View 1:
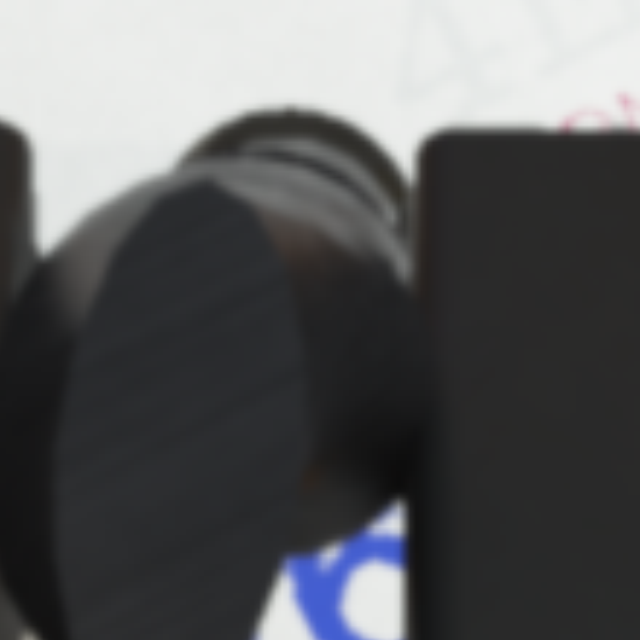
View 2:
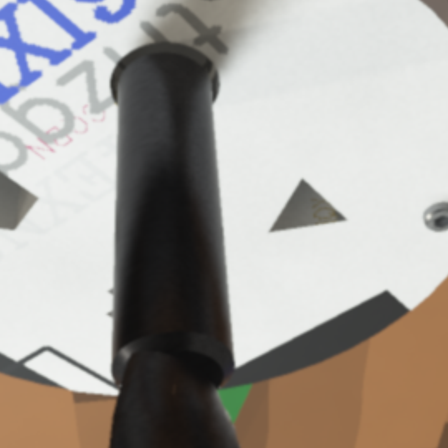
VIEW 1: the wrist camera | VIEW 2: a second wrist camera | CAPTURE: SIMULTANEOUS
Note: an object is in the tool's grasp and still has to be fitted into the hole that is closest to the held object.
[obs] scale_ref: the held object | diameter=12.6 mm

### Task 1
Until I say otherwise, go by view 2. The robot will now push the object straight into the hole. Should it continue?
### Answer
Yes. It's lined up and straight, so slide it straight in.
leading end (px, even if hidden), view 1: (285, 255)
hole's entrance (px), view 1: (286, 245)
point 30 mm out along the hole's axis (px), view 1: (272, 269)
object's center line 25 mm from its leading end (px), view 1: (272, 279)
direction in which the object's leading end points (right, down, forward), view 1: [-0.03, 0.11, 0.99]
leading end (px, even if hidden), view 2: (164, 83)
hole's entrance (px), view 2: (165, 85)
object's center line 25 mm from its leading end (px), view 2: (168, 218)
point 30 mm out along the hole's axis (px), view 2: (170, 253)
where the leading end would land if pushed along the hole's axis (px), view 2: (164, 82)
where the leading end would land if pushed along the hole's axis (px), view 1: (285, 255)
